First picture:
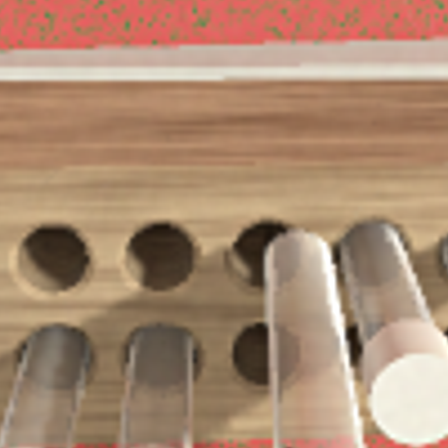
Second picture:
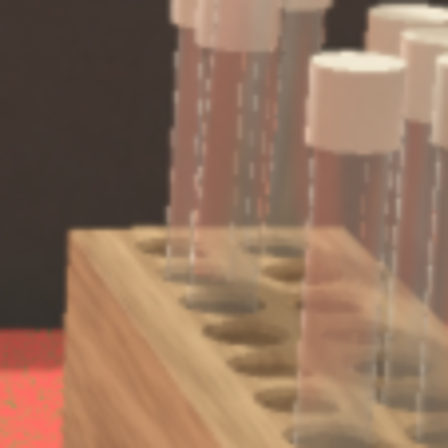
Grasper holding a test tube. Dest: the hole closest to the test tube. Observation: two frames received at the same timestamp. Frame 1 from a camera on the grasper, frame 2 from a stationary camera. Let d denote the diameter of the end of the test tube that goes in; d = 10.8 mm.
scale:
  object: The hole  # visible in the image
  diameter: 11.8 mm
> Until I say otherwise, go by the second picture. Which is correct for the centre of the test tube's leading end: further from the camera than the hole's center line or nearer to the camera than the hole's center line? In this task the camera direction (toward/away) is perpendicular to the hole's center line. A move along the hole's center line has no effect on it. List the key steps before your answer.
The second picture: tip at (225, 274), hole at (246, 333)
The first picture: tip at (297, 259), hole at (266, 258)
Let g be the gap along the axis, d the offset away from the second picture's camera, and s the offset to the right in the second picture
s ≈ -3.8 mm
In the second picture it looks 9.1 mm out along the axis: 0.96 g + 0.27 d = 9.1
In the first picture it looks 4.9 mm across the axis (right is positive): 0.94 d - 0.34 s = 4.9
Solving: g = 8.4 mm, d = 3.8 mm
Answer: Further
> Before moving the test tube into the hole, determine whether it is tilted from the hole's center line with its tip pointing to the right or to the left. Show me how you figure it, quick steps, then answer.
Tip at (225, 274)
30 mm back along its center line: (243, 86)
If it were straight, that would be at (236, 86)
The difference has a component of 7.0 px to the right
At about 6.53 px/mm, that's 7.0 / 6.53 = 1.1 mm
Its tail end leans asin(1.1 / 30) = 2° that way, so its tip points to the left
Answer: Left
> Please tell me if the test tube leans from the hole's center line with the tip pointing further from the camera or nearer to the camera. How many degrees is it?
Further, 1 degree
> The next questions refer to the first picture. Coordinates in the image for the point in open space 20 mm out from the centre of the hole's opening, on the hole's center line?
(272, 303)
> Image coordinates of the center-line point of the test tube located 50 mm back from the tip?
(314, 410)
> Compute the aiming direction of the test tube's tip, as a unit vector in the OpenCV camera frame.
[-0.05, -0.26, 0.96]
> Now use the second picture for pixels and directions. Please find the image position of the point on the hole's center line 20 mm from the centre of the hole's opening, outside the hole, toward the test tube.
(254, 209)
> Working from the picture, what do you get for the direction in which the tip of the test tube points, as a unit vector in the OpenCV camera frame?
[-0.05, 0.94, 0.33]
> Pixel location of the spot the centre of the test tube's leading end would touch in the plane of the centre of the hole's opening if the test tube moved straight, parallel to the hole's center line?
(223, 325)
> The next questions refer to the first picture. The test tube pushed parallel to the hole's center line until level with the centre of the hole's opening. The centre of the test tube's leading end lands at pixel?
(294, 242)
